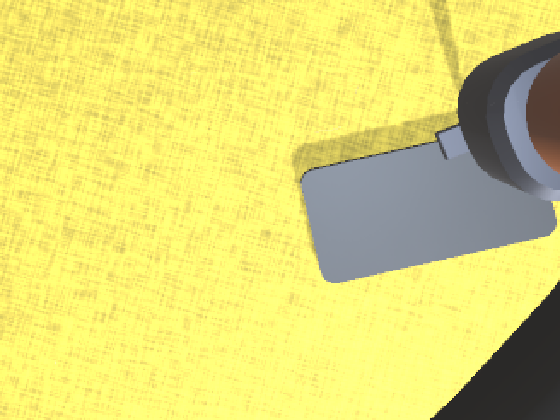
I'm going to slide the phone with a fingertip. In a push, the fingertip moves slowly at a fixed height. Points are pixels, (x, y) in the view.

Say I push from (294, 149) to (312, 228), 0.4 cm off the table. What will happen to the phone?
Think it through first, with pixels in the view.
In the view, it goes mostly down.
The center of mass is at (427, 202).
The push's line passes left of the center of mass.
Pushing down, left of the center of mass, turns it counterclockwise.
Answer: It slides, and turns counterclockwise by about 20° (seen from above).
